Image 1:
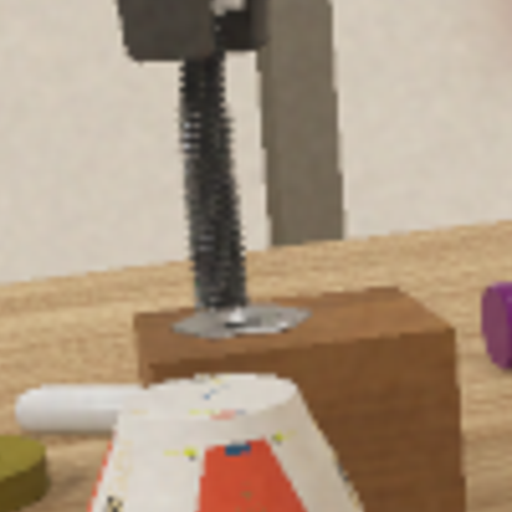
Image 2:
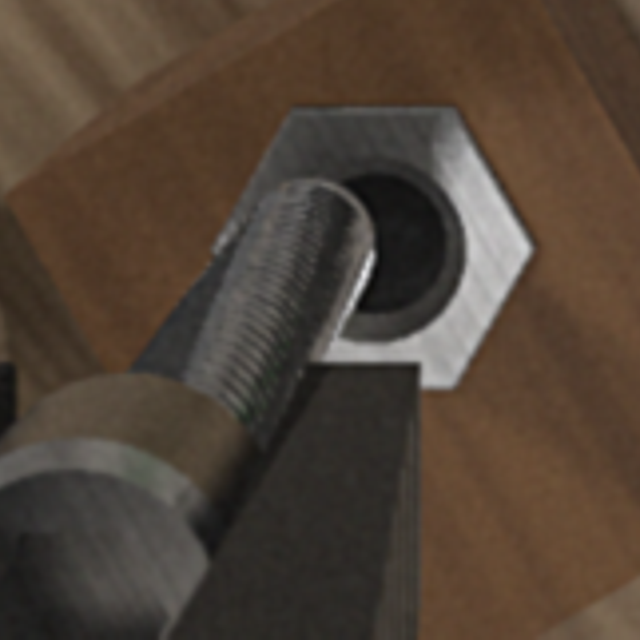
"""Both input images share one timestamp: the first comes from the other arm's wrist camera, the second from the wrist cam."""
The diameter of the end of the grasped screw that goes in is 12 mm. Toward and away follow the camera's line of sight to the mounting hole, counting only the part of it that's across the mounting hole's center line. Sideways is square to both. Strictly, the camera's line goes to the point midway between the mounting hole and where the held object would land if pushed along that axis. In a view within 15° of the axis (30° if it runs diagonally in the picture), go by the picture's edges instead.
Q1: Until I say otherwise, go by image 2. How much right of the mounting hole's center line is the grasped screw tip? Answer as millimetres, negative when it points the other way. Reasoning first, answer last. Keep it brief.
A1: Tip at (309, 242), mounting hole at (373, 250)
Gap along the axis ≈ 3.3 mm
Pushed straight in, it lands at (316, 231)
Its miss has a component of 59.0 px left
Scale that way ≈ 11.1 px/mm
Offset = 59.0 / 11.1 = 5.3 mm
Answer: -5.3
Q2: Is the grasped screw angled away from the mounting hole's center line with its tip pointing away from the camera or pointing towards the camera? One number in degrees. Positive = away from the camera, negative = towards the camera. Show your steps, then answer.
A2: Tip at (309, 242)
50 mm back along its center line: (167, 466)
If it were straight, that would be at (175, 475)
The difference has a component of 3.8 px towards the camera
At about 15.57 px/mm, that's 3.8 / 15.57 = 0.2 mm
Its rear end leans asin(0.2 / 50) = 0° that way
Answer: 0
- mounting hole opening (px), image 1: (241, 318)
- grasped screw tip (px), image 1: (222, 307)
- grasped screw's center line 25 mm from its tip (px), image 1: (210, 184)
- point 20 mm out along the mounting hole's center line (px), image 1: (233, 221)
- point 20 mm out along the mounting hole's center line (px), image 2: (337, 325)
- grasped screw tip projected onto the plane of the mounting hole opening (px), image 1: (223, 323)
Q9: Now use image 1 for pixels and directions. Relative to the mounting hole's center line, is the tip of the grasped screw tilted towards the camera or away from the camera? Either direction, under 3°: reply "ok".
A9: ok
